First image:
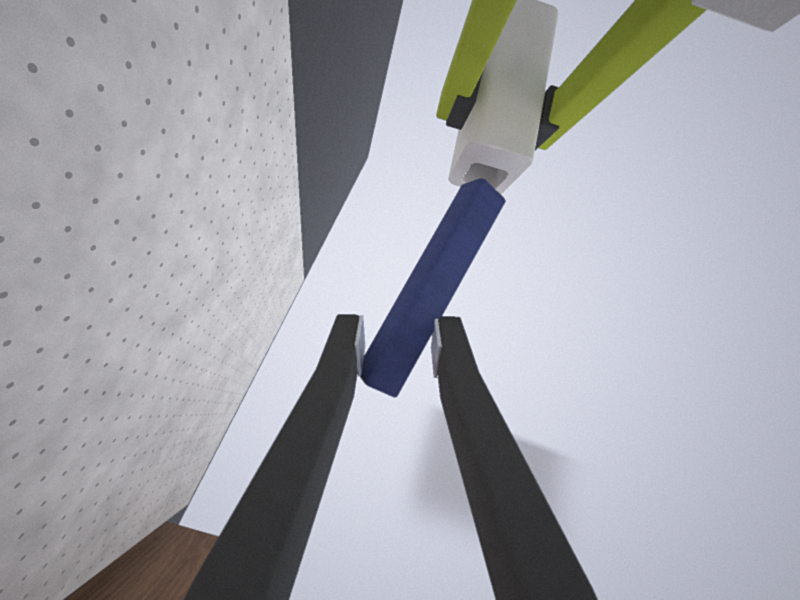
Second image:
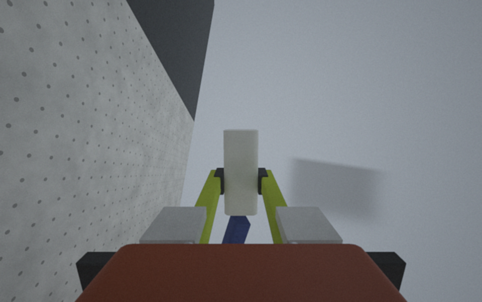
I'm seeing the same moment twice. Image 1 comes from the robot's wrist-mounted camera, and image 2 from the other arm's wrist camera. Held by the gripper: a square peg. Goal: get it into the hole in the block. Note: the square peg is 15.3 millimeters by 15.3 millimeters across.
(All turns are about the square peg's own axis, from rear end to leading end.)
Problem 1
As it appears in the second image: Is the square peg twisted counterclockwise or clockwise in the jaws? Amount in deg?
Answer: 27° counterclockwise
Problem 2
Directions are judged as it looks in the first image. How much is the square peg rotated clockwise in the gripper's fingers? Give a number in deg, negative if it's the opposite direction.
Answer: 27
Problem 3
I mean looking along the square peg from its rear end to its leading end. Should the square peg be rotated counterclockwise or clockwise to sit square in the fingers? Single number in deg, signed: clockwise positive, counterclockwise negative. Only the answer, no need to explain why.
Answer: -27
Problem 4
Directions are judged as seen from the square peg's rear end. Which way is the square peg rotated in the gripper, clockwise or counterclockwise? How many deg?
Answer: 27° clockwise
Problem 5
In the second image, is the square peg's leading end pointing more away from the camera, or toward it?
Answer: toward
